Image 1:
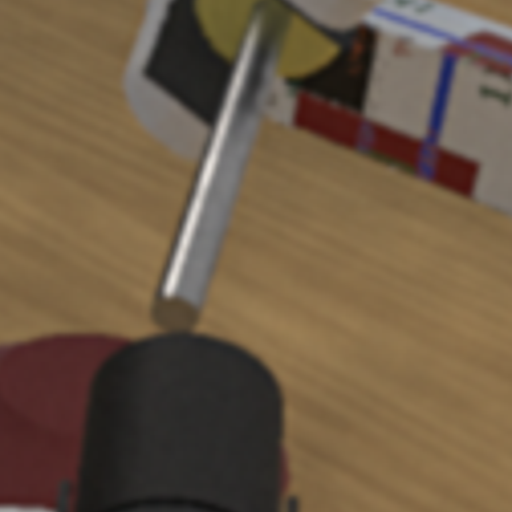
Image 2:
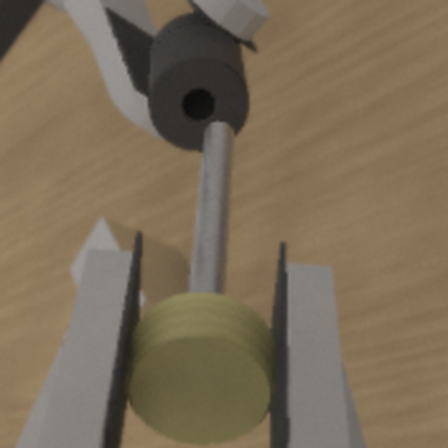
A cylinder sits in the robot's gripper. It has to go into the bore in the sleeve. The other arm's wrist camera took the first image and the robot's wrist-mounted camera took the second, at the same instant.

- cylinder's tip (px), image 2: (219, 135)
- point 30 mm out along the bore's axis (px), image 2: (203, 187)
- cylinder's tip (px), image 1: (174, 315)
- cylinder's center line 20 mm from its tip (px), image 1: (220, 171)

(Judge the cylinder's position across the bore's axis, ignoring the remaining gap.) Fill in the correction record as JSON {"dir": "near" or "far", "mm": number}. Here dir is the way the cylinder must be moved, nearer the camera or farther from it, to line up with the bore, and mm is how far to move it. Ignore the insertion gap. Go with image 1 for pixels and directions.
{"dir": "near", "mm": 2}

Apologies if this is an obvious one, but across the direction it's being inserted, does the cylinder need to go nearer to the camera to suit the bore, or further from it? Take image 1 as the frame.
nearer

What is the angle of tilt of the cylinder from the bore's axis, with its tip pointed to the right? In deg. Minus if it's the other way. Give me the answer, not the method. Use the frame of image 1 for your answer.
-8
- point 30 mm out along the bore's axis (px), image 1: (204, 158)

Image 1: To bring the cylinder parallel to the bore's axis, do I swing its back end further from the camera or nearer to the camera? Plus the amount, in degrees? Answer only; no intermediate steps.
1° nearer
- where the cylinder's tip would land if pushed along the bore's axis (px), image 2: (216, 105)
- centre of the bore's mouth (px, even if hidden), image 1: (186, 401)
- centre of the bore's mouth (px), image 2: (199, 105)
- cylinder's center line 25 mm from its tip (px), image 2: (211, 234)
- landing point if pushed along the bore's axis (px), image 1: (165, 418)

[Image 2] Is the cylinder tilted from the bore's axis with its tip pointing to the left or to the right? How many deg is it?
4° right

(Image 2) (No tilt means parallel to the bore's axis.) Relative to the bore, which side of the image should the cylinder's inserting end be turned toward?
Left
